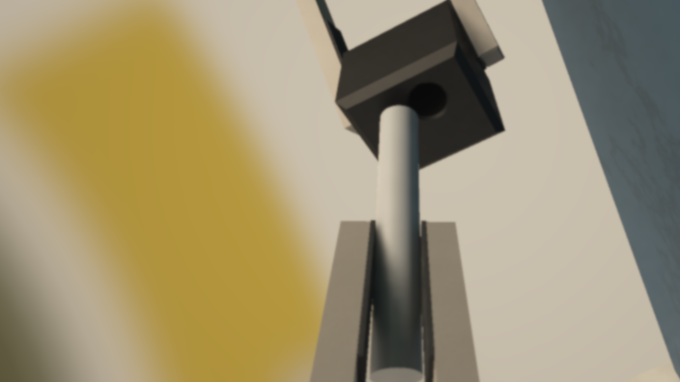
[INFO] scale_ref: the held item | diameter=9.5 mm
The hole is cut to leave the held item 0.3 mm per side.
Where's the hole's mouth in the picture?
(427, 101)
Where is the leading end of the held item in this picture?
(399, 118)
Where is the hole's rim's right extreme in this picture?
(447, 100)
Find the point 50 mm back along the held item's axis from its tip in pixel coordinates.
(397, 308)
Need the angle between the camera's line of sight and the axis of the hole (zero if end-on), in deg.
30°
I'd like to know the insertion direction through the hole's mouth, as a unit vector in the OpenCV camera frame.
[-0.07, -0.54, 0.84]
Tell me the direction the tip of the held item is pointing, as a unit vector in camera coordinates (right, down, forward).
[-0.04, -0.73, 0.68]
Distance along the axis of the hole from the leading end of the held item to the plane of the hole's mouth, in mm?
3.9 mm
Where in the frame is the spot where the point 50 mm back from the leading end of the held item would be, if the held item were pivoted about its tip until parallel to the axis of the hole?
(401, 268)
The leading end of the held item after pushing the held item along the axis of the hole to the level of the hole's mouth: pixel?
(399, 111)
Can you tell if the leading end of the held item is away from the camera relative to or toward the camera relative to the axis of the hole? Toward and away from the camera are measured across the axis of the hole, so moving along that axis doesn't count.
Away
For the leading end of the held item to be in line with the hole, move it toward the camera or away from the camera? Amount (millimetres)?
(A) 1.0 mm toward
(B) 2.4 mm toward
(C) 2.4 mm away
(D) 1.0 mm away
B
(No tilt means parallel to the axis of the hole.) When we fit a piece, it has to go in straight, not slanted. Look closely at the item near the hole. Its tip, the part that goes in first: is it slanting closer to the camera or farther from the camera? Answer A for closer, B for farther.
A
